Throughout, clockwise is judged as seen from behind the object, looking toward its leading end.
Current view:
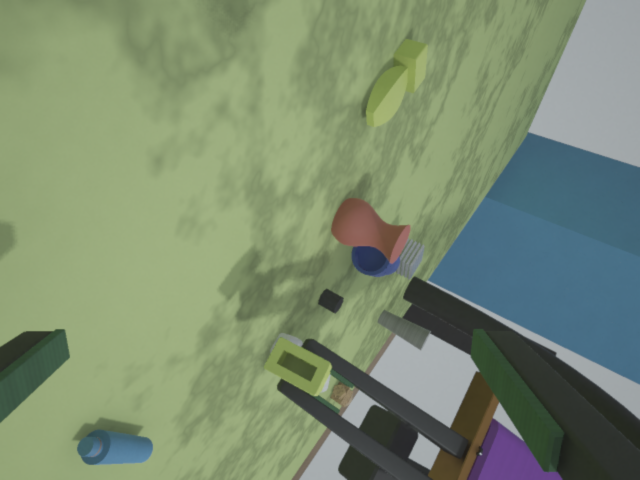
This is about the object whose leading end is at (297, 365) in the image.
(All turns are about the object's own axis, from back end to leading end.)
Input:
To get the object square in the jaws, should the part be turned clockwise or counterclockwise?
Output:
Counterclockwise
